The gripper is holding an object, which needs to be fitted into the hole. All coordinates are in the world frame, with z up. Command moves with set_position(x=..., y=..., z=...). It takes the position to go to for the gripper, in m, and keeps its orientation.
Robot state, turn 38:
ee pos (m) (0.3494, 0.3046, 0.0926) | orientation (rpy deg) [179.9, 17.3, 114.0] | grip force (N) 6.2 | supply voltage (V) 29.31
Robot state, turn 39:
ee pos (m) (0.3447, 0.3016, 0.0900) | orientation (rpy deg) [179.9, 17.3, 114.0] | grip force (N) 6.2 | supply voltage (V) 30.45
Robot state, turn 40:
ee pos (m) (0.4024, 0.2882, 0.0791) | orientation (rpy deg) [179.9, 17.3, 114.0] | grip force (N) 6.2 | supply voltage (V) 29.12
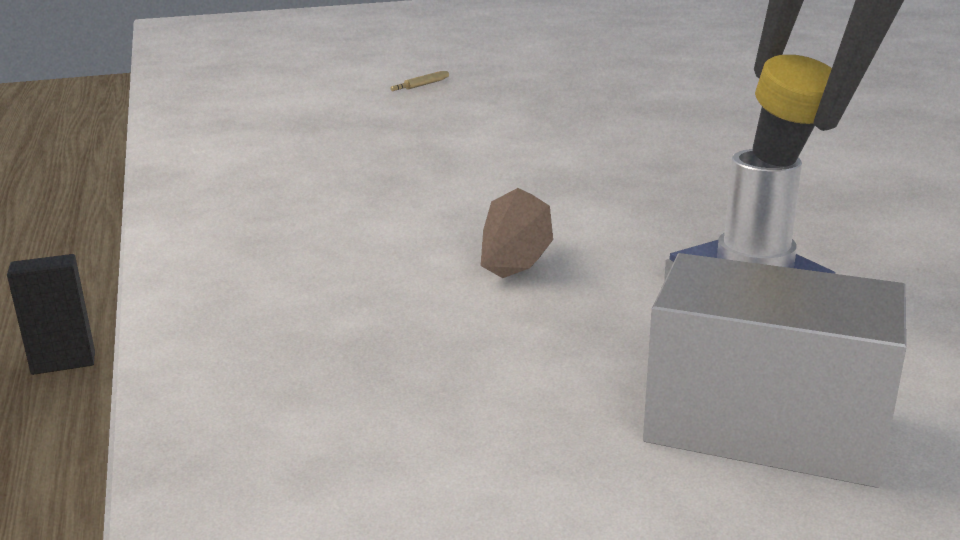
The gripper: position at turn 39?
(0.3447, 0.3016, 0.0900)
